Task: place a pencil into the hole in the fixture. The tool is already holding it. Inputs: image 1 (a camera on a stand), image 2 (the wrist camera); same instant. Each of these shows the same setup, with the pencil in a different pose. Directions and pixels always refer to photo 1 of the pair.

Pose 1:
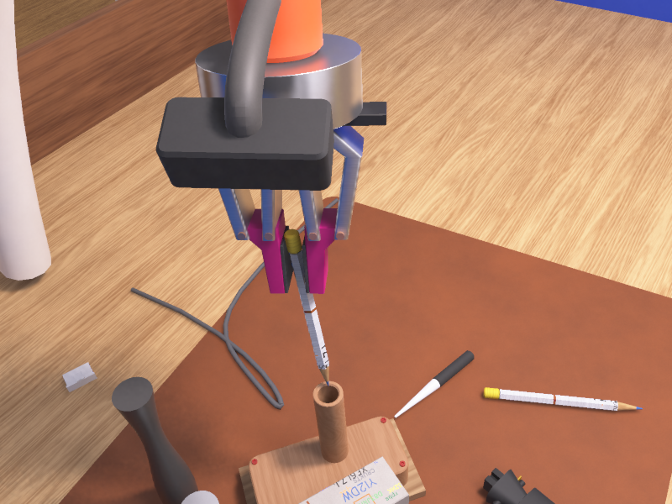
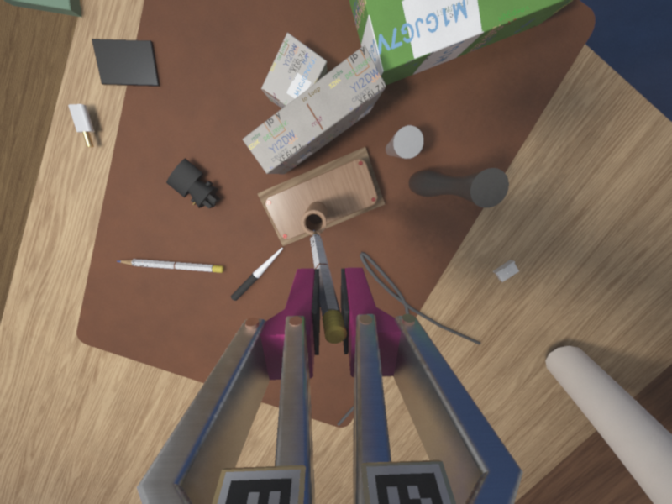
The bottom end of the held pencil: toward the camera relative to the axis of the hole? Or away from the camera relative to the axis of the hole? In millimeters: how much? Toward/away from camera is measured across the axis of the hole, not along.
6.0 mm away
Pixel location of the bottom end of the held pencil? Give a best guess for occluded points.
(328, 385)
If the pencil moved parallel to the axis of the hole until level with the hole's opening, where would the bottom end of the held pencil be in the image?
(328, 385)

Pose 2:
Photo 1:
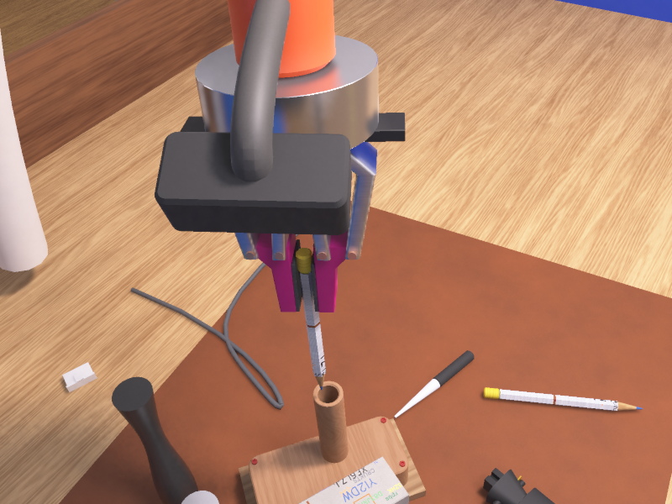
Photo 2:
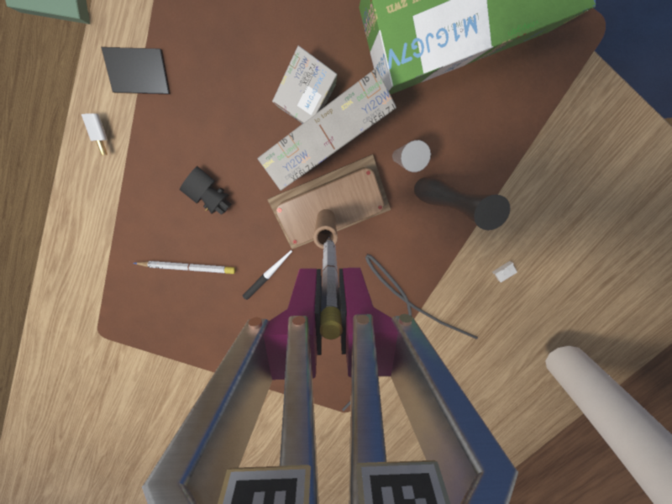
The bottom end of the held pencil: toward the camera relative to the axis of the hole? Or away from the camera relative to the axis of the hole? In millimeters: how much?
1.9 mm toward
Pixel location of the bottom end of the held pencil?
(321, 389)
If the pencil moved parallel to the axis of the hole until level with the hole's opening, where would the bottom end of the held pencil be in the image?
(322, 396)

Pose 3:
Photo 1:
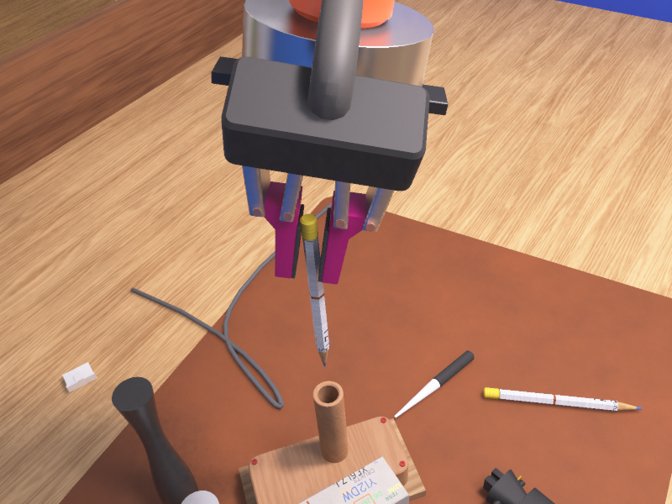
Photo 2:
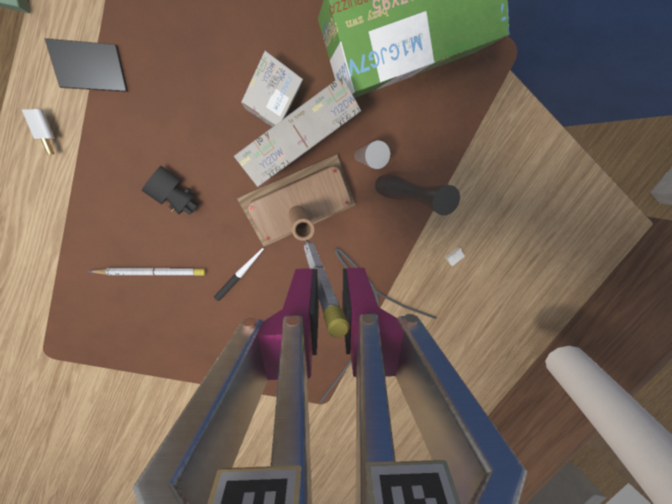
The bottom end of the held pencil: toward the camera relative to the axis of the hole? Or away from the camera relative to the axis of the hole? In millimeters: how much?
0.9 mm away
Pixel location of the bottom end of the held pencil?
(324, 366)
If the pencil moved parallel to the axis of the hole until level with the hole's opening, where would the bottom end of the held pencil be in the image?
(328, 392)

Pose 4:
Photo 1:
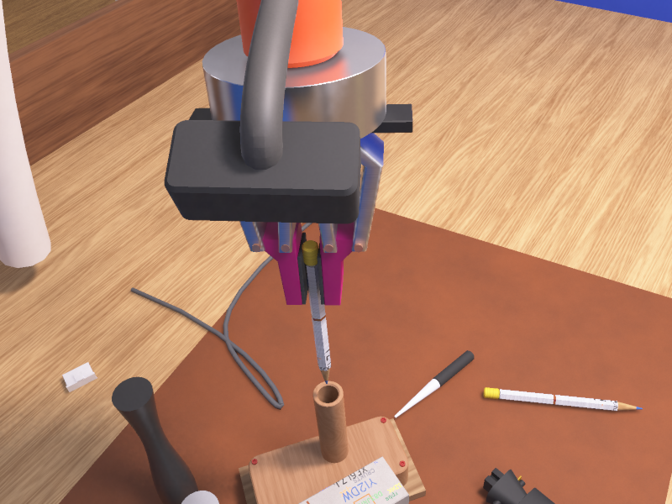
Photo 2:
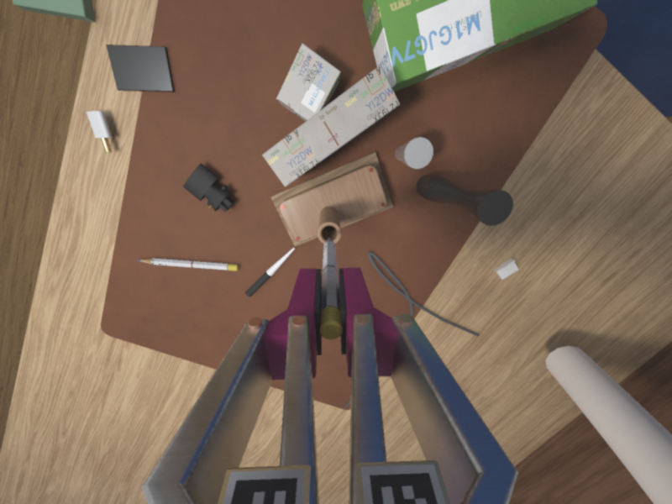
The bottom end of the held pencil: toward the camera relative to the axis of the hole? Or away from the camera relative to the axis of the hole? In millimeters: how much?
0.0 mm
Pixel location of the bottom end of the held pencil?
(326, 383)
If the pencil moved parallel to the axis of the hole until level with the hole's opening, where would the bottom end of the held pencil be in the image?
(327, 393)

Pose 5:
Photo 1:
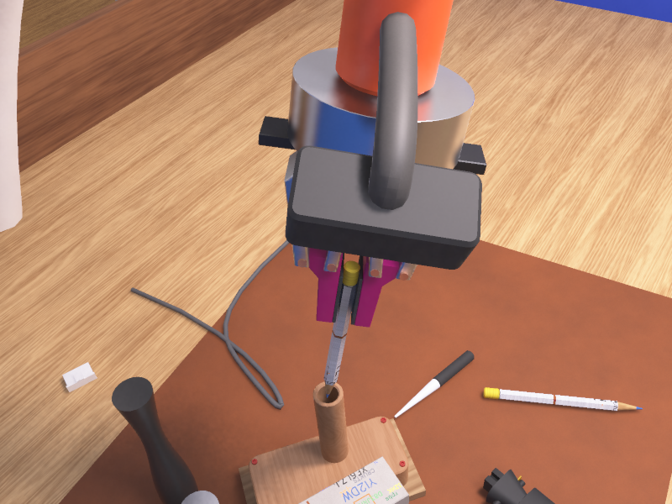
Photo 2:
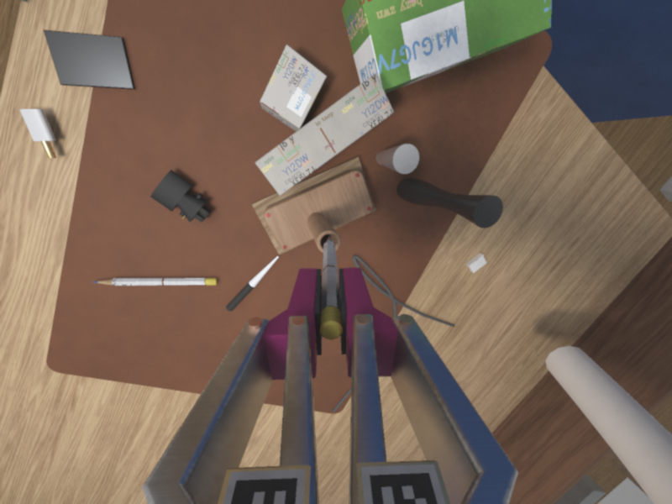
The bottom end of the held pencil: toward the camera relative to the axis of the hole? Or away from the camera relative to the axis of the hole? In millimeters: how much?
5.2 mm toward
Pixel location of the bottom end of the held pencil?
(327, 397)
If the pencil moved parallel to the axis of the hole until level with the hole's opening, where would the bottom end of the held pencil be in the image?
(327, 400)

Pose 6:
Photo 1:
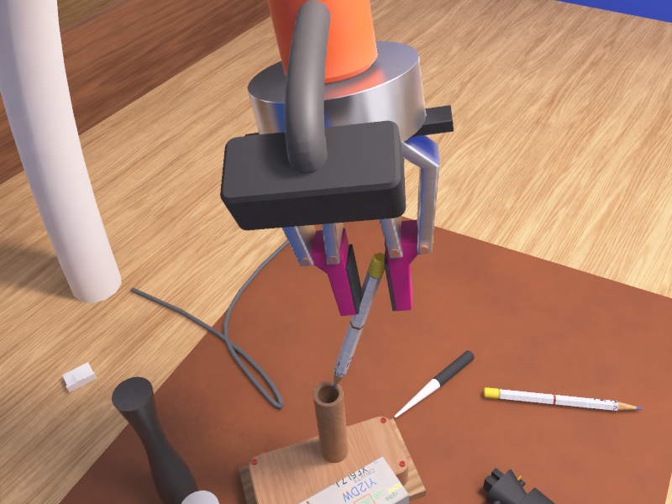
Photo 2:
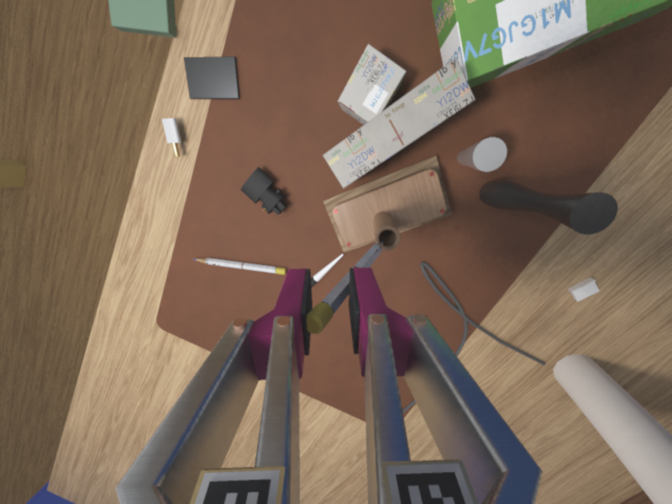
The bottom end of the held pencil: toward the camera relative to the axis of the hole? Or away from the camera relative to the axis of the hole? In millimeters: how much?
1.9 mm away
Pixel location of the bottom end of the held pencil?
(333, 388)
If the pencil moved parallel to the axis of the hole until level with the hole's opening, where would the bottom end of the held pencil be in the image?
(334, 390)
